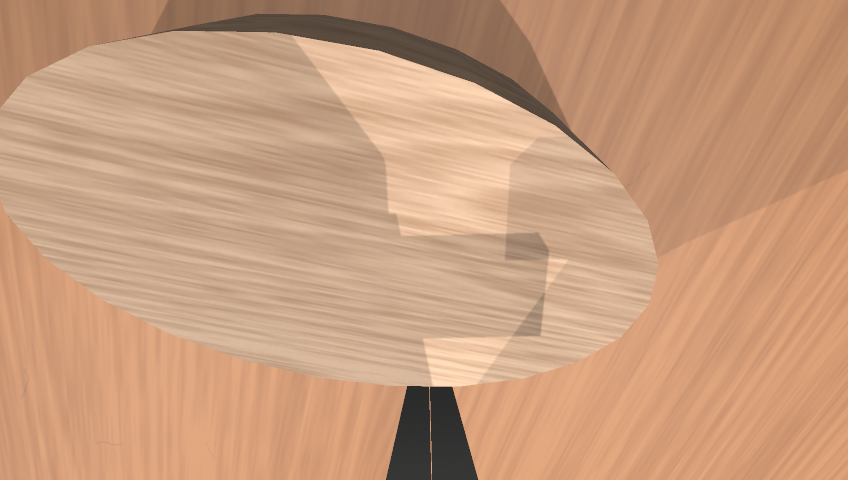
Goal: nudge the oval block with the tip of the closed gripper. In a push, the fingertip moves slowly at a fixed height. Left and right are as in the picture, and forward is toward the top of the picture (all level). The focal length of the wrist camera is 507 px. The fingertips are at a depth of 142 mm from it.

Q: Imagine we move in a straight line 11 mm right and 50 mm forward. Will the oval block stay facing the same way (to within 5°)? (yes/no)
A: no

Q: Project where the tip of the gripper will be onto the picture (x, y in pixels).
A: (476, 229)

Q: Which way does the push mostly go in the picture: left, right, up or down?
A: up

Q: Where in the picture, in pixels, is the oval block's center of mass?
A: (355, 194)
